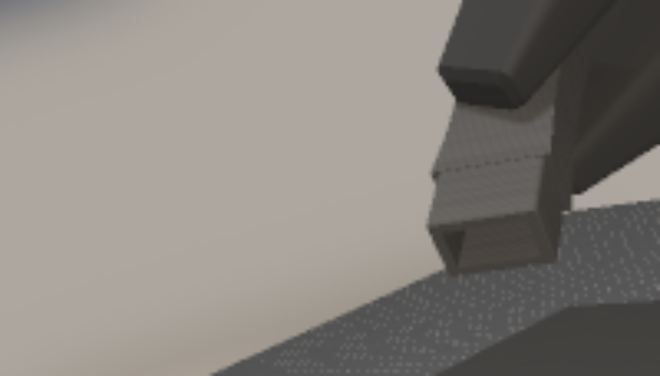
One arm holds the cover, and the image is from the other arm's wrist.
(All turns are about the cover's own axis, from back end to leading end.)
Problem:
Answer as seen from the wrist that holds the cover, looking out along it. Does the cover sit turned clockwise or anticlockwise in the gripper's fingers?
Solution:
Anticlockwise

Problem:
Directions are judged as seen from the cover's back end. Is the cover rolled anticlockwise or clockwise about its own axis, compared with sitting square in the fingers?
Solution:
Anticlockwise

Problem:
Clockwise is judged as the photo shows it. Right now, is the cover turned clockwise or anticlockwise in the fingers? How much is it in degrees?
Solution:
9.7° clockwise

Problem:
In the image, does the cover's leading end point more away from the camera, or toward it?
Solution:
Toward

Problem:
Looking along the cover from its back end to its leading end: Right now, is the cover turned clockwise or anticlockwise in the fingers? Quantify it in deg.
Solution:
9.7° anticlockwise
